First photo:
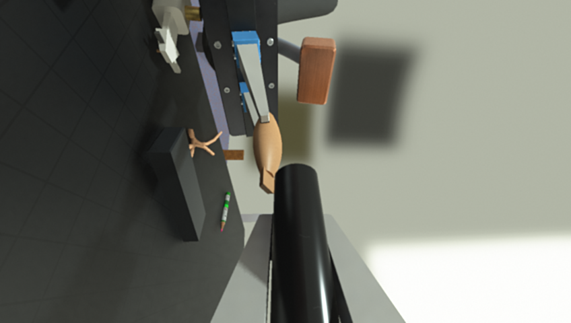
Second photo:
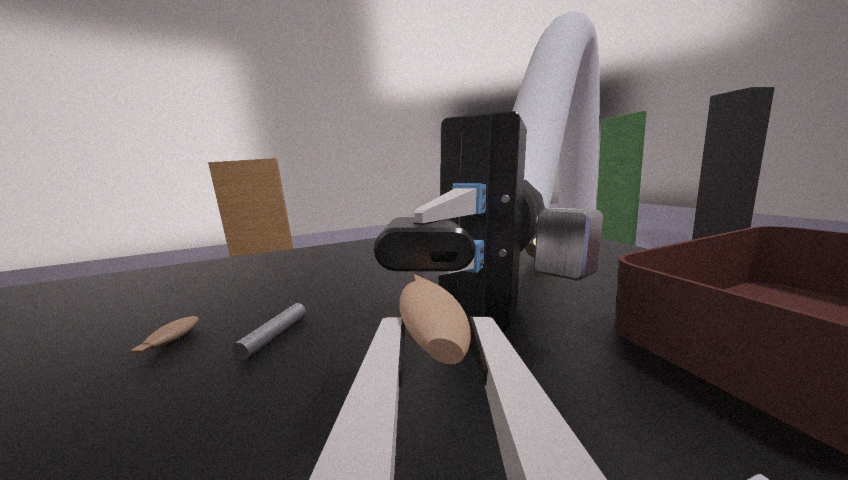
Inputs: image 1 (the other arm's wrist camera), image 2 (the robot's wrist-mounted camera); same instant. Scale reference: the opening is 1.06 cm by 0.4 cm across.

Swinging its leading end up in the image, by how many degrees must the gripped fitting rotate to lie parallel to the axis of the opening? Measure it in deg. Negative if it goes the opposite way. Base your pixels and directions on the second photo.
-1
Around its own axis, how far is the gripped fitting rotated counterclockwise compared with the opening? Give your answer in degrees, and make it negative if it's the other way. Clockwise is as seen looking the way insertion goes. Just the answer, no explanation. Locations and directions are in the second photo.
-27
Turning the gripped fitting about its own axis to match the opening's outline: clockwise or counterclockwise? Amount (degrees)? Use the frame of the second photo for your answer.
27 degrees counterclockwise
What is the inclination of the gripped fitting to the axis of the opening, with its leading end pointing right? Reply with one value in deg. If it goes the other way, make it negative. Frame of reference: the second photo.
-4
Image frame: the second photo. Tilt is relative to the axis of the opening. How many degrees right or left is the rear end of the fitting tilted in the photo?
4° right.
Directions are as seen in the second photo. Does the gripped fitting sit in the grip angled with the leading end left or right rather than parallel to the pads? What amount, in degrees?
4 degrees left
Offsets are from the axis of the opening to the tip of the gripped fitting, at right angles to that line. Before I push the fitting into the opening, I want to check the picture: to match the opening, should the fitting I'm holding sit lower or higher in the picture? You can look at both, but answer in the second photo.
higher
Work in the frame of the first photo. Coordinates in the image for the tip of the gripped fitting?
[266, 189]
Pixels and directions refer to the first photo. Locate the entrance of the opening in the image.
[289, 180]
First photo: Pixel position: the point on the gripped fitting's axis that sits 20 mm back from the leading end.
[267, 153]
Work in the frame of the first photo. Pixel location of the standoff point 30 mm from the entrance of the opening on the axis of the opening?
[287, 132]
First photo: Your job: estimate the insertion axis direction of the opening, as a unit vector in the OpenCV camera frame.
[0.01, 0.74, -0.67]
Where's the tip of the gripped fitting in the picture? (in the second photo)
[424, 282]
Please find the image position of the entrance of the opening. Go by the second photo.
[443, 256]
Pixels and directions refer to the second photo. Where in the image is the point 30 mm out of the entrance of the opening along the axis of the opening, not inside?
[454, 280]
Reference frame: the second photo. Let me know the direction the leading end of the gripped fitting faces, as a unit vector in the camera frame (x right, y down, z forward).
[-0.09, -0.17, 0.98]
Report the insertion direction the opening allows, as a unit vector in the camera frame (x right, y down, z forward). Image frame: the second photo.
[-0.03, -0.15, 0.99]
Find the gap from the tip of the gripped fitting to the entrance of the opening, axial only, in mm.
0.5
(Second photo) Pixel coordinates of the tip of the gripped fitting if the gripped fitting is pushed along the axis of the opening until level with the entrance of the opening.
[424, 282]
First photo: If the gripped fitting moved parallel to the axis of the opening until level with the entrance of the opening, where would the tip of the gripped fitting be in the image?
[266, 190]
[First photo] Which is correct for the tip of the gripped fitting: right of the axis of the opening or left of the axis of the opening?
left
